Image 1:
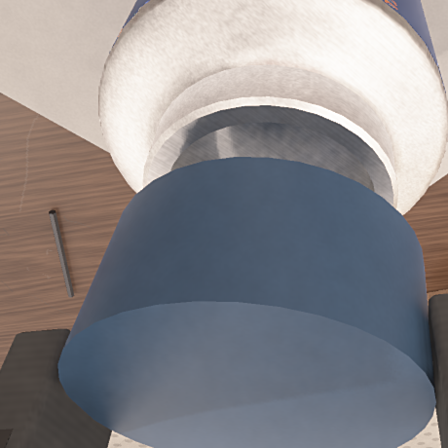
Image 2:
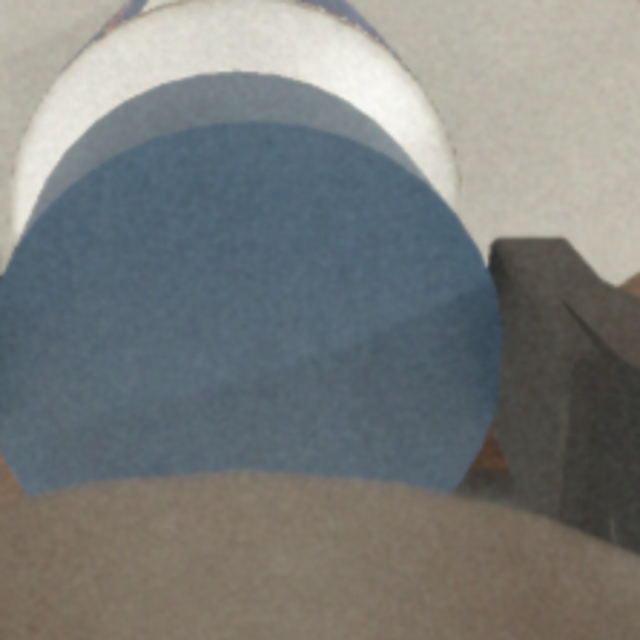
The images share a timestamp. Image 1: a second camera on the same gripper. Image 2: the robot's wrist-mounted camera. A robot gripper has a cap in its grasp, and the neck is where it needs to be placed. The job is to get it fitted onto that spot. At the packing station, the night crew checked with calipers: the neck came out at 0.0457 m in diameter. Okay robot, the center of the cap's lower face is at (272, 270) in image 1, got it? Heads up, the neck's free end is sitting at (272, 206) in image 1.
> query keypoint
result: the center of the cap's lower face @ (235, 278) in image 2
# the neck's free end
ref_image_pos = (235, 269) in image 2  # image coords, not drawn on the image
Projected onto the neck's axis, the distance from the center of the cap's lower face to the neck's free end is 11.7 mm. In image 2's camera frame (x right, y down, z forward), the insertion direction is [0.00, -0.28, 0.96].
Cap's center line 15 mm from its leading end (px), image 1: (260, 348)
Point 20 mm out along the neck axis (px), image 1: (264, 297)
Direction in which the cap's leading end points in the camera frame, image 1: [0.03, -0.73, 0.69]
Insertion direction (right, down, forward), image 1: [-0.03, -0.72, 0.69]
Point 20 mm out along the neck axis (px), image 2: (233, 337)
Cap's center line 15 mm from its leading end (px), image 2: (242, 333)
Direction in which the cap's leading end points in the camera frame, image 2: [-0.06, -0.28, 0.96]
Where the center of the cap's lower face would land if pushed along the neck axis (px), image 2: (235, 243)
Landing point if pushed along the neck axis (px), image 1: (276, 220)
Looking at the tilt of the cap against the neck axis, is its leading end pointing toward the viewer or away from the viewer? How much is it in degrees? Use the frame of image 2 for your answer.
0 degrees
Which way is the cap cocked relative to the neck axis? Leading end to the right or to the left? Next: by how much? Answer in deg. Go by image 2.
3 degrees left
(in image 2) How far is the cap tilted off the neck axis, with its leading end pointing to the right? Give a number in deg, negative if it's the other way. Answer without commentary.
-3
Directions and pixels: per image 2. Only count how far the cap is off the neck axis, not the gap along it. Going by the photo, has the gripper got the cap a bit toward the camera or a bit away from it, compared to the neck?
A bit toward the camera, 3.8 mm.
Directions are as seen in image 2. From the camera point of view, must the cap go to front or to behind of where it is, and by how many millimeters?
To behind, 3.8 mm
